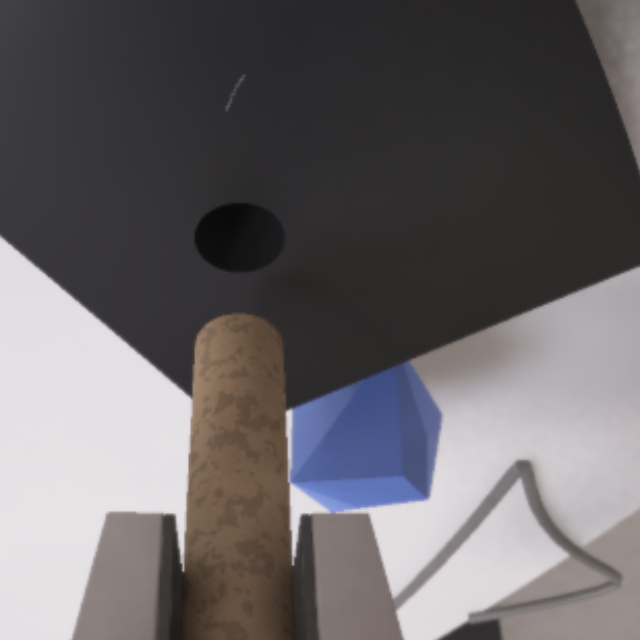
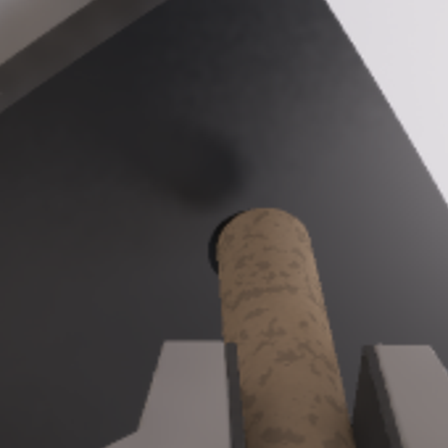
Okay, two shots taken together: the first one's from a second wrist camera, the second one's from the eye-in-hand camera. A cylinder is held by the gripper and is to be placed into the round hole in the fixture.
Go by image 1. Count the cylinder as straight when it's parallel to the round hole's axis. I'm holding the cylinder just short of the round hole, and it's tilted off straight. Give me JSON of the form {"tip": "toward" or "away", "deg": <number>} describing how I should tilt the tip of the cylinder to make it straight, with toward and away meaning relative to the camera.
{"tip": "toward", "deg": 3.1}
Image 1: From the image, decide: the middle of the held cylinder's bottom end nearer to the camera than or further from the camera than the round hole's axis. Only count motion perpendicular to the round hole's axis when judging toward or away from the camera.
Further
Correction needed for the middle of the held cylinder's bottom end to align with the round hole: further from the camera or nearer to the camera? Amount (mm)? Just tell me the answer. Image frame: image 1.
Nearer, 7.3 mm
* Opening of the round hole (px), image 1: (239, 238)
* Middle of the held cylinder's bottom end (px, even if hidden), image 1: (239, 343)
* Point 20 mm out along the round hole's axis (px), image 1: (239, 342)
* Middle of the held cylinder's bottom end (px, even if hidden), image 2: (263, 246)
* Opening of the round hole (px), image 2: (252, 250)
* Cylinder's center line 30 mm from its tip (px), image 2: (285, 399)
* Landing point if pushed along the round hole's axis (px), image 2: (255, 202)
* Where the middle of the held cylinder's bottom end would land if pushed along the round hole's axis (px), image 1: (239, 278)
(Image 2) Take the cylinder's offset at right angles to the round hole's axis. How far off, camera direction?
7.2 mm too close to the camera.
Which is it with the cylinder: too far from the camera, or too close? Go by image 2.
Too close to the camera, 7.2 mm.
